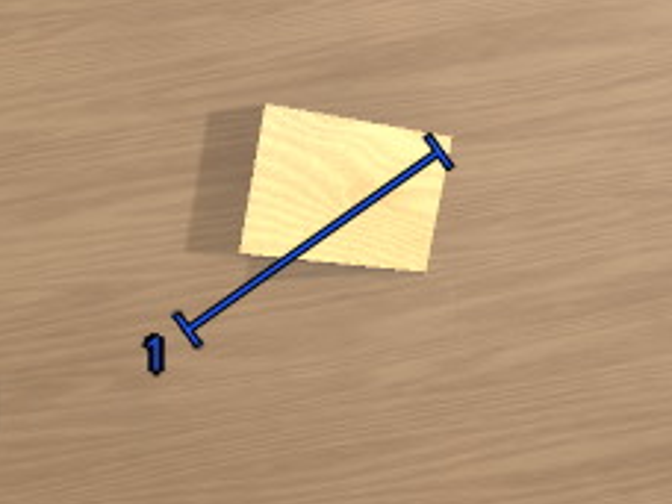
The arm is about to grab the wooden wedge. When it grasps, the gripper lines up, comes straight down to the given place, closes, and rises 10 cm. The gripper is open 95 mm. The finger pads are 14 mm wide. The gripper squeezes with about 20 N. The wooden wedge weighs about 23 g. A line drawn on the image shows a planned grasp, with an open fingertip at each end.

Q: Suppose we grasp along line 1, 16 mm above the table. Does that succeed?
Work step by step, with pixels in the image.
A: Open fingertips: (187, 329) and (438, 151)
Way in: clear.
The fingers overlap it by 8 mm from their tips.
They meet a corner or a slope.
That's too steep for friction to hold.
Answer: No.
